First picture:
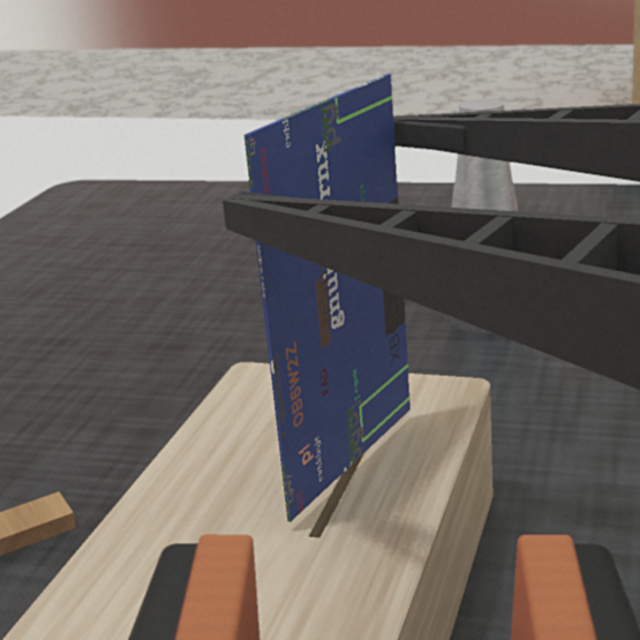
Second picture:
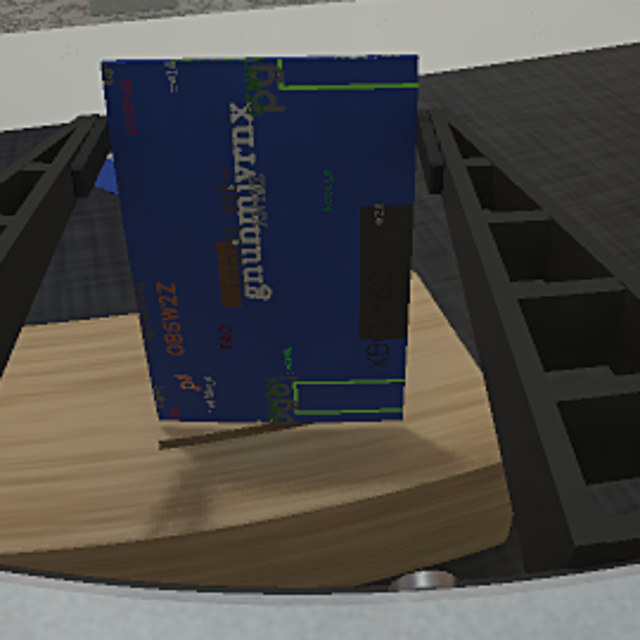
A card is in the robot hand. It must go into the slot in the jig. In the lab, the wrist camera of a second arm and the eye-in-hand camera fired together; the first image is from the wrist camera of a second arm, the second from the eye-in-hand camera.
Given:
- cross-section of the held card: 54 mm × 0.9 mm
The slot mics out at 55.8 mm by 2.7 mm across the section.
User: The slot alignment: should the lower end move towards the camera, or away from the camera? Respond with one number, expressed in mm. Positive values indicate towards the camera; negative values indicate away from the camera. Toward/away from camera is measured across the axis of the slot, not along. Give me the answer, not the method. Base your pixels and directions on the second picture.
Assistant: -1

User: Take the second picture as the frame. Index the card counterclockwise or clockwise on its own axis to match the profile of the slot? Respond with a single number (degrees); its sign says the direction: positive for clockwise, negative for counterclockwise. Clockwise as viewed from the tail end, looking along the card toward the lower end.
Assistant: -15

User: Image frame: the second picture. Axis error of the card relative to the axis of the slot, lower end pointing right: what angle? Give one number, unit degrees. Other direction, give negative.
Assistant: 0
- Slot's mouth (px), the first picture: (350, 467)
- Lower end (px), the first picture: (354, 461)
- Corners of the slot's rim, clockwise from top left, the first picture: (376, 410), (386, 410), (319, 537), (307, 536)
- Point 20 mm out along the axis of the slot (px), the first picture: (344, 393)
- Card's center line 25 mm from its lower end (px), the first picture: (346, 366)
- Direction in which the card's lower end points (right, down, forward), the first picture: [0.06, 0.92, 0.39]
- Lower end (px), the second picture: (279, 422)
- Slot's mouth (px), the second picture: (283, 424)
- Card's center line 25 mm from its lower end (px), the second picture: (273, 339)
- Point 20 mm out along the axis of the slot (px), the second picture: (278, 360)
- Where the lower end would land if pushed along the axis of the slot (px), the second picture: (280, 429)
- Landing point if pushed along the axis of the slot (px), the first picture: (354, 470)

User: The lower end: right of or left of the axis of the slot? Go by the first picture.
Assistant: Right
